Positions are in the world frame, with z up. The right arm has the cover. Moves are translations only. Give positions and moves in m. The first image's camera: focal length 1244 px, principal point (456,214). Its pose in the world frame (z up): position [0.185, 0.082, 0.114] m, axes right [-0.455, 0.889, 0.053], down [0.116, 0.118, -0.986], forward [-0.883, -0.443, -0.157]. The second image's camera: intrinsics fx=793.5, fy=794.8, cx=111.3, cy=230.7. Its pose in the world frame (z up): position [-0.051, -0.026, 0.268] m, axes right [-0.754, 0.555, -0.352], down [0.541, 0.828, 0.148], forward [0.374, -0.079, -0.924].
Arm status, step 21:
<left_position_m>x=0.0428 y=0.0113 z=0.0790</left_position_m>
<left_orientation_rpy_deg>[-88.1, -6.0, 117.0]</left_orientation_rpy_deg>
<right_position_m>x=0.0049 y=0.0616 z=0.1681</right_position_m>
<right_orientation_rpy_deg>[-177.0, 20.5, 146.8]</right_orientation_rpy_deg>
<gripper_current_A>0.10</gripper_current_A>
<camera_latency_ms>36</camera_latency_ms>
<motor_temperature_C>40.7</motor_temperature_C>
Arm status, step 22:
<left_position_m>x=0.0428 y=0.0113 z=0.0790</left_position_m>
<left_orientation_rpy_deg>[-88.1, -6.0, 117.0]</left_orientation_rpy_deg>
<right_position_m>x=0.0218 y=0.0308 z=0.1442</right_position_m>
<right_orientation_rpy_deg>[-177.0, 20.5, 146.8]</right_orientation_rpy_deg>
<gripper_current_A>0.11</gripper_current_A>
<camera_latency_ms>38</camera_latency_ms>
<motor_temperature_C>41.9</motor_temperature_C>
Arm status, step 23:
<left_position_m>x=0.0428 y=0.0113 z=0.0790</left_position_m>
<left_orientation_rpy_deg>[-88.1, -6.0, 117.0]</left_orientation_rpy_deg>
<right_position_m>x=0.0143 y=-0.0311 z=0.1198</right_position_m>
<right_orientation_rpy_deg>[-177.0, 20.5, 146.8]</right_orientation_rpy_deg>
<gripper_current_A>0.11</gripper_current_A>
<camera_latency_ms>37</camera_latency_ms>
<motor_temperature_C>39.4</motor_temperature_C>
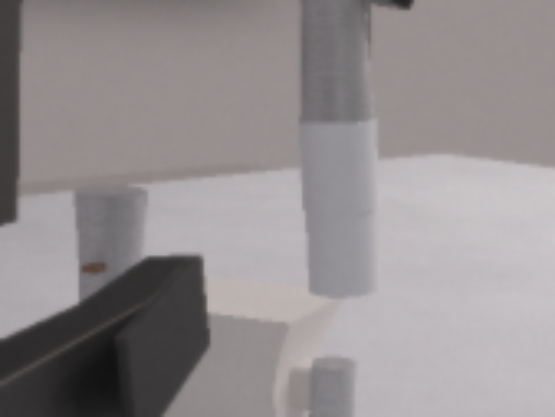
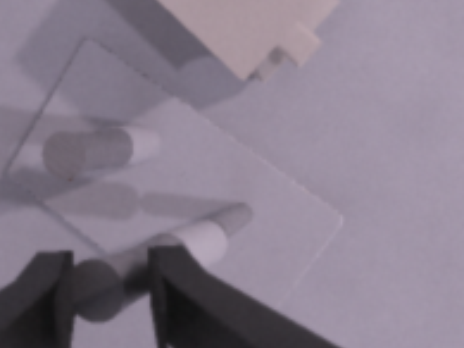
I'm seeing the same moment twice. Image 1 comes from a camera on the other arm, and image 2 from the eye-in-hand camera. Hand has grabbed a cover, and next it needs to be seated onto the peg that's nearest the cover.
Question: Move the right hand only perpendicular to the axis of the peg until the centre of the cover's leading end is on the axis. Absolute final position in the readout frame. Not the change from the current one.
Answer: x=0.0148 y=-0.0323 z=0.1198
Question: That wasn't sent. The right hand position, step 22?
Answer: x=0.0218 y=0.0308 z=0.1442
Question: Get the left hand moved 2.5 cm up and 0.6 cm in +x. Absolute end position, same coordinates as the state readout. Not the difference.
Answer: x=0.0488 y=0.0113 z=0.1040
